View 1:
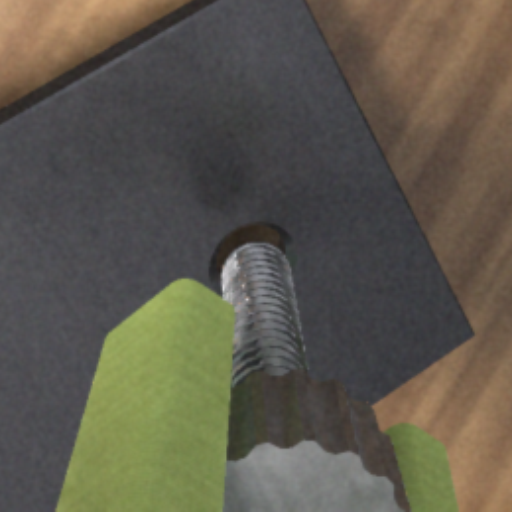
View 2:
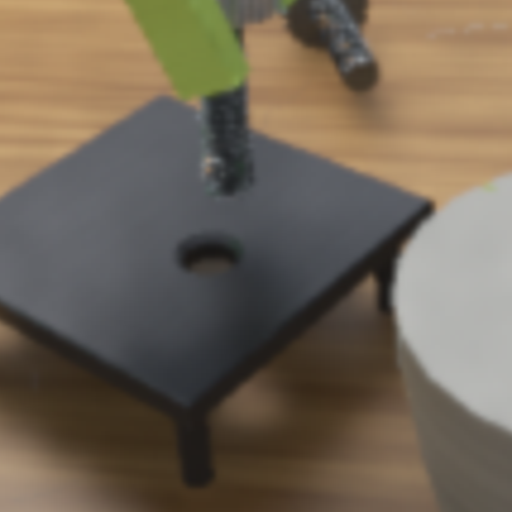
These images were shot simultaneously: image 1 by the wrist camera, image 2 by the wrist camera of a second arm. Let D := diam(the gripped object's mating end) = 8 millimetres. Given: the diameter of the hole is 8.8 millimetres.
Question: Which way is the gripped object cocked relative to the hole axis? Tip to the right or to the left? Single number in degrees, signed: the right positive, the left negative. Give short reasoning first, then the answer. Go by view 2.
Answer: Tip at [230, 189]
10 mm back along its center line: [225, 128]
If it were straight, that would be at [225, 134]
The difference has a component of 1.3 px to the right
At about 6.53 px/mm, that's 1.3 / 6.53 = 0.2 mm
Its back end leans asin(0.2 / 10) = 1° that way, so its tip points to the left
=> -1
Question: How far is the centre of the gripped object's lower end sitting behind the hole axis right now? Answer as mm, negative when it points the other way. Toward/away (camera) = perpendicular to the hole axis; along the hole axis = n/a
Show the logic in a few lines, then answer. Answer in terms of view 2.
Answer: View 2: tip at [230, 189], hole at [208, 252]
View 1: tip at [256, 274], hole at [253, 264]
Let g be the gap along the axis, d the offset away from view 2's camera, and s the offset to the right in view 2
s ≈ 4.3 mm
In view 2 it looks 9.2 mm out along the axis: 0.81 g + 0.59 d - 0.01 s = 9.2
In view 1 it looks 1.0 mm out along the axis: 0.59 g - 0.48 d - 0.65 s = 1.0
Solving: g = 9.1 mm, d = 3.2 mm
=> 3.2
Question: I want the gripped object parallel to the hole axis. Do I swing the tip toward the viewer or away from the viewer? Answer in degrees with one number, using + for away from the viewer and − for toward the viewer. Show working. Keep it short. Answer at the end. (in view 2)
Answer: If it were straight, the gripped object would be seen about 56° from end-on
It's seen about 66° from end-on
Its back end leans 66 - 56 = 10° away from the viewer, so its tip points toward the viewer
=> 10
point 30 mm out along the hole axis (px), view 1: [326, 475]
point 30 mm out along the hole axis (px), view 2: [191, 86]
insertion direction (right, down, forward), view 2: [0.08, 0.91, 0.41]
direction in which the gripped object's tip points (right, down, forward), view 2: [0.07, 0.97, 0.24]
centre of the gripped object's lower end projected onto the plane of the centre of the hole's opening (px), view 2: [234, 237]
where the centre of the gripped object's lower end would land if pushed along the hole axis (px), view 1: [239, 226]
